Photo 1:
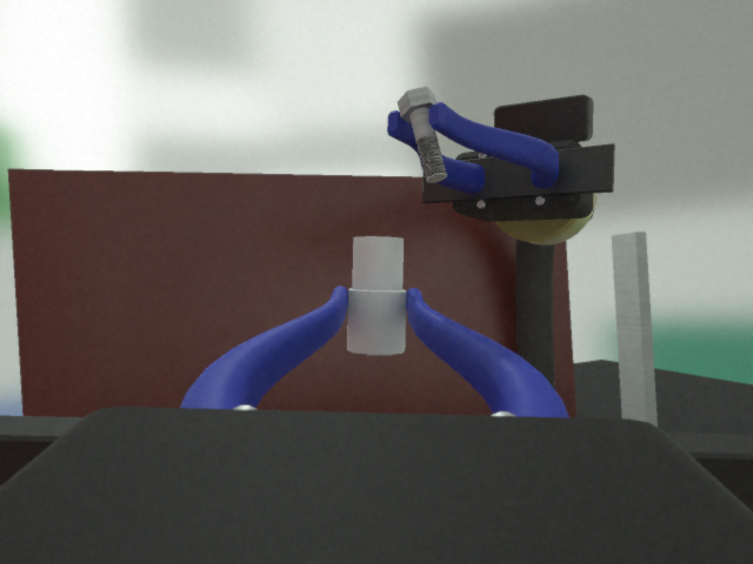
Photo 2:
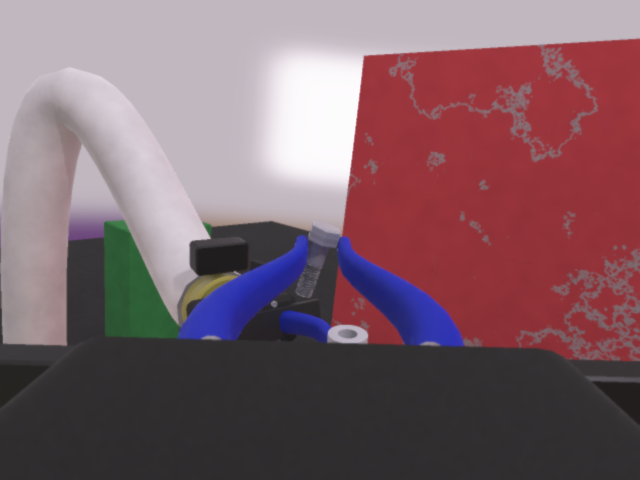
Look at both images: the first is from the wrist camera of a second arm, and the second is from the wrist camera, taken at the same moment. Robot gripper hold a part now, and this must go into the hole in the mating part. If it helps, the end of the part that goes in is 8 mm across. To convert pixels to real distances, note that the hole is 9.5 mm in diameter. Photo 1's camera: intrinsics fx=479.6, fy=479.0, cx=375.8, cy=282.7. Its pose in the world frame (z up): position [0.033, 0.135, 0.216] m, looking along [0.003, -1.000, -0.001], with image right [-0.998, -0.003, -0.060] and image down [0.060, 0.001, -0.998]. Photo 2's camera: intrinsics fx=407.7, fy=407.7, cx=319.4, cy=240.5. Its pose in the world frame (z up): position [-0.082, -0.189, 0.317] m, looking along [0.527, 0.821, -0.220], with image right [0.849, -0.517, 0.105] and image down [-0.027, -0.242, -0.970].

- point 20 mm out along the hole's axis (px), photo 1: (379, 185)
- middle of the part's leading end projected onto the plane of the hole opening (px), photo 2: (302, 337)
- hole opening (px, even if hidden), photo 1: (378, 238)
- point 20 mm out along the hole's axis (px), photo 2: (349, 294)
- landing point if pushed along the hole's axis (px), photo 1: (435, 238)
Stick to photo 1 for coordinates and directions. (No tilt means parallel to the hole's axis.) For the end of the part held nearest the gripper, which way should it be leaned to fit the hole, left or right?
right
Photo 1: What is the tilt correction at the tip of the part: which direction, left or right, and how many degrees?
Left, 15°
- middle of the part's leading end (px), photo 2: (303, 293)
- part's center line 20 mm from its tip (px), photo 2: (317, 254)
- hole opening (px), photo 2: (347, 333)
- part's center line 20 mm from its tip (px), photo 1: (423, 128)
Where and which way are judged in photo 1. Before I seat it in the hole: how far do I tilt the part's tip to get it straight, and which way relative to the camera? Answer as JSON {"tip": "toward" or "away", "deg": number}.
{"tip": "away", "deg": 10}
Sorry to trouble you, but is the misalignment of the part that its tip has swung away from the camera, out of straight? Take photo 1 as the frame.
No
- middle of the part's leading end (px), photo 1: (436, 178)
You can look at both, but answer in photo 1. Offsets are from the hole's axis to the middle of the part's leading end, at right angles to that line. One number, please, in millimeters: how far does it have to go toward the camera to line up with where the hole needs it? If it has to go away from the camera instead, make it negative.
-6 mm
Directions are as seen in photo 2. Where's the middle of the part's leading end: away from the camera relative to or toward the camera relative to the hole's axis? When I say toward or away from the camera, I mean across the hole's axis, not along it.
toward
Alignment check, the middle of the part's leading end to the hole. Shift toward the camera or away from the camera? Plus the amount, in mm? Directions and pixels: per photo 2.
5 mm away
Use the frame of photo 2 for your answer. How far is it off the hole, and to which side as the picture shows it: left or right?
21 mm to the left
